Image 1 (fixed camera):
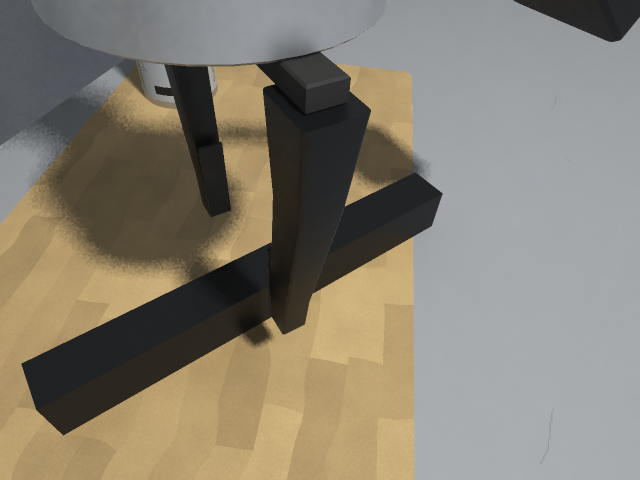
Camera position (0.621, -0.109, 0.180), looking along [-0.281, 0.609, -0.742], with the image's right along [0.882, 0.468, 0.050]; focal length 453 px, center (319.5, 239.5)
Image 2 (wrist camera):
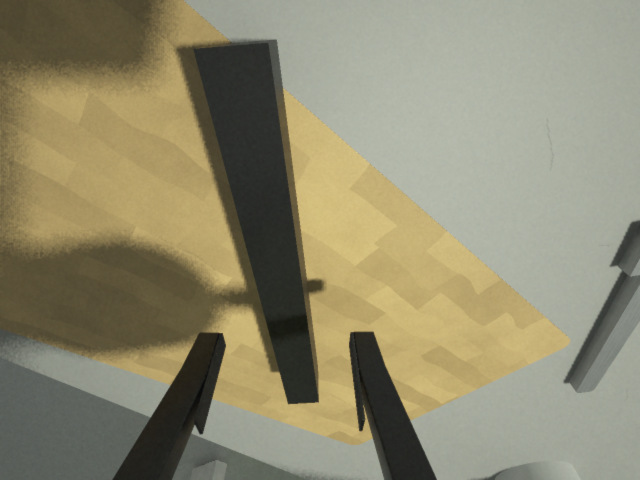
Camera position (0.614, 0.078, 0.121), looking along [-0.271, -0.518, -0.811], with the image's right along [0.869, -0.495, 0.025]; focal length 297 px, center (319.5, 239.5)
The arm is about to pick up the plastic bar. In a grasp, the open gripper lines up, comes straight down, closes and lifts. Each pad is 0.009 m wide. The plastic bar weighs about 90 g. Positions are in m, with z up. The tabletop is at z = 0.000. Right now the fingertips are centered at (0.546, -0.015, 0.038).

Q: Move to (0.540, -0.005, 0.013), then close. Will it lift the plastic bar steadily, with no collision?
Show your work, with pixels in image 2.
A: Open fingertips: (213, 290) and (324, 290)
Their height above the table: 0.013 m
Way in: clear.
The fingers overlap it by 0.012 m from their tips.
Width at the pads: 0.020 m
Once gripped, the pads press on it head-on.
Weight: about 90 g
Center of mass: (284, 281), 0.006 m horizontally from the middle of where it's gripped
The pads can hold that.
Answer: Yes.

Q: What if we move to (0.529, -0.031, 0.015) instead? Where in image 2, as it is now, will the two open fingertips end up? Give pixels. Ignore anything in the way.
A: (229, 328) and (330, 327)

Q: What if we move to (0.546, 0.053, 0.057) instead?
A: (45, 268) and (249, 268)
